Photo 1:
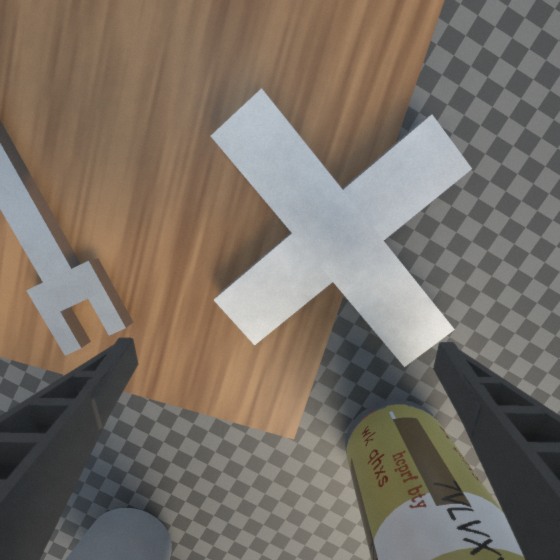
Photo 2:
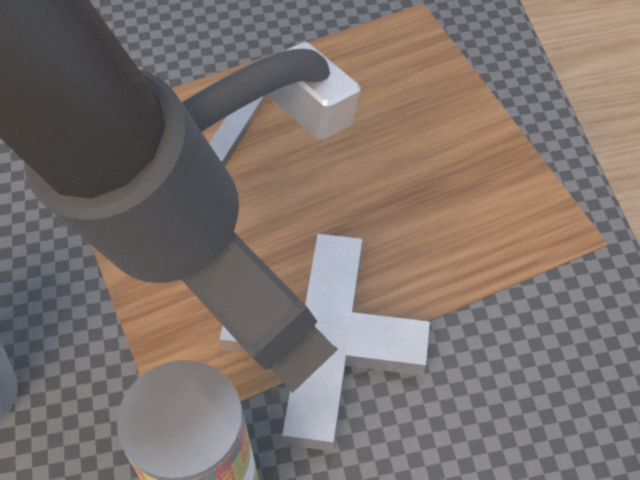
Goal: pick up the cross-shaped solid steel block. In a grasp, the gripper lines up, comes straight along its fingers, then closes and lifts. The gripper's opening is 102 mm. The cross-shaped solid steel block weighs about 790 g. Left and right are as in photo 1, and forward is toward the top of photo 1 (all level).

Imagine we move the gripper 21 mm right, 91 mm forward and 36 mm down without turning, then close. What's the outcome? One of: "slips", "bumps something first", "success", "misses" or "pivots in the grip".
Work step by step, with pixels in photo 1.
Open fingertips: [209, 96] and [472, 97]
Their height above the table: 26 mm
Way in: clear.
Between the pads: nothing. They close 10 mm short of it.
Answer: misses

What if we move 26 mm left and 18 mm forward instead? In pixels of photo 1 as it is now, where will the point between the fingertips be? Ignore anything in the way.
[208, 301]

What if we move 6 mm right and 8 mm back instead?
[302, 374]
